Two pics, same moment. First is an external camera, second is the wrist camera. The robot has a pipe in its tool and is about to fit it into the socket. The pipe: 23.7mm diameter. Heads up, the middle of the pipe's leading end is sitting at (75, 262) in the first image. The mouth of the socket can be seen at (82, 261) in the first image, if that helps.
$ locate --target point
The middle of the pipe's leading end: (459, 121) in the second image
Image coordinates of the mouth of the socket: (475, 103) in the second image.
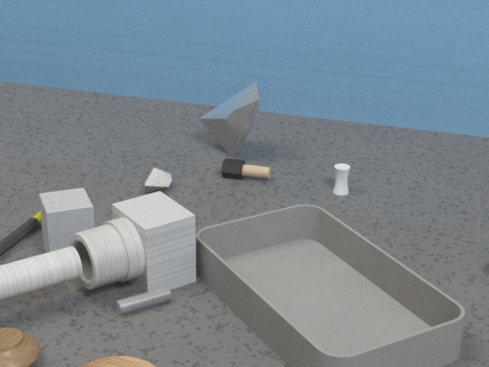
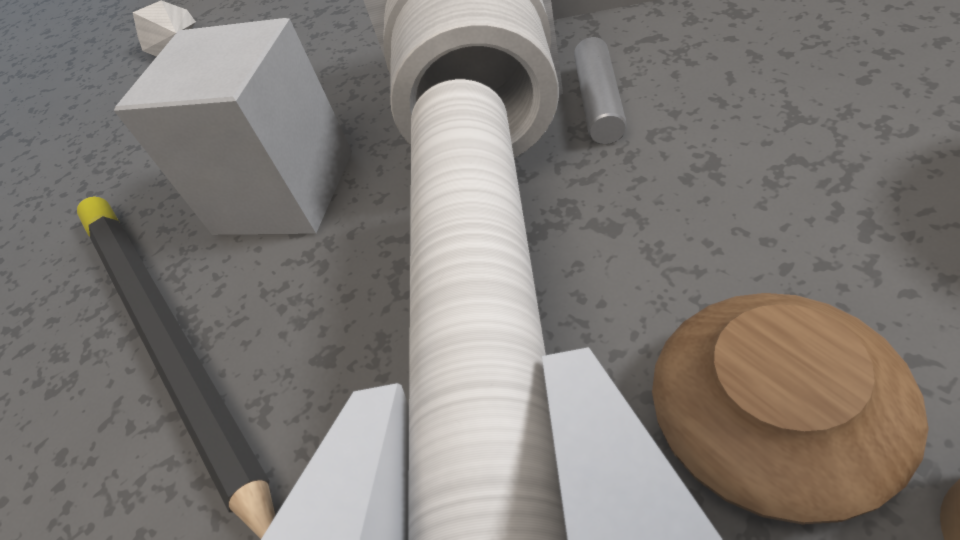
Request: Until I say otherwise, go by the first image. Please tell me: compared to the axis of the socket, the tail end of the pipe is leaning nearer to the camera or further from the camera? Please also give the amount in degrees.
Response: Further, 1°

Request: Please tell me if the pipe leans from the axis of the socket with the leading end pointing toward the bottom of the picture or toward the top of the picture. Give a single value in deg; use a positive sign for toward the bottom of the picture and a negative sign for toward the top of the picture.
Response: 1

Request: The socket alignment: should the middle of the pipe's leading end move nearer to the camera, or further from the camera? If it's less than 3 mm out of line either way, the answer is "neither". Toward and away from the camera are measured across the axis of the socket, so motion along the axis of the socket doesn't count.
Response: Nearer

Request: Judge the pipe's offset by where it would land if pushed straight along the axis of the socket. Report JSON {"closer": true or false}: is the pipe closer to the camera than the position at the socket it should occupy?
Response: {"closer": false}

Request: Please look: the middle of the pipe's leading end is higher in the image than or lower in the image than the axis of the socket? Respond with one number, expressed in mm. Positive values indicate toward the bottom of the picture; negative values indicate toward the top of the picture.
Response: -1.1

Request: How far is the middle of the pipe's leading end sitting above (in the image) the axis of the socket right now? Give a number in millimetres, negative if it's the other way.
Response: 1.1
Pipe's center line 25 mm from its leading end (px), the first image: (42, 271)
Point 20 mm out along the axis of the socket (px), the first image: (56, 269)
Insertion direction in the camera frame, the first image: [0.82, -0.23, 0.53]
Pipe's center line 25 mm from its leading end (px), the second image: (464, 189)
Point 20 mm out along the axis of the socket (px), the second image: (482, 155)
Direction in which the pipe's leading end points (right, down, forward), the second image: [-0.07, -0.75, 0.66]
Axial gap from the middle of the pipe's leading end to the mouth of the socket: 3.5 mm
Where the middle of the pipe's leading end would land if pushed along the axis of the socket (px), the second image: (458, 113)
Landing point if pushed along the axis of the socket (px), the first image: (79, 260)

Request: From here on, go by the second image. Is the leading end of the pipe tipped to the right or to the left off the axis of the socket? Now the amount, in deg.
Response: Right, 1°

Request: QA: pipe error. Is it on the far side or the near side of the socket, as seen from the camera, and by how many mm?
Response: Far side, 2.2 mm

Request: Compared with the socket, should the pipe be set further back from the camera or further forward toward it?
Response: Further forward
